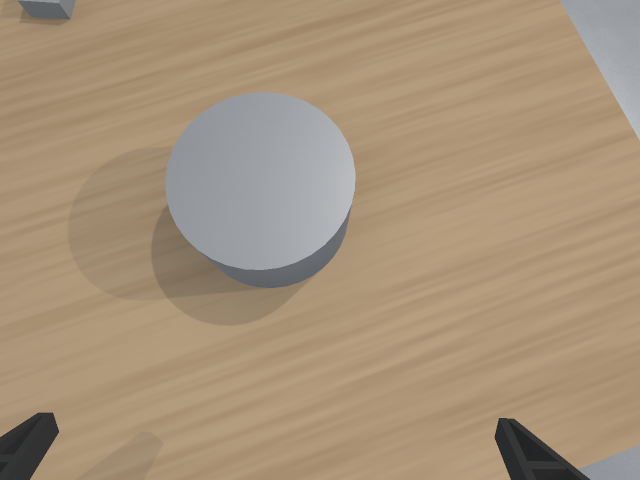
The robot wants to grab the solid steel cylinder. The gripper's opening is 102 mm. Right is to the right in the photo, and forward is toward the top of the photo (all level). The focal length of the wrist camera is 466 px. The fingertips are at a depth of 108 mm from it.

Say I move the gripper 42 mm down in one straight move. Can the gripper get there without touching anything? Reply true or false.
true
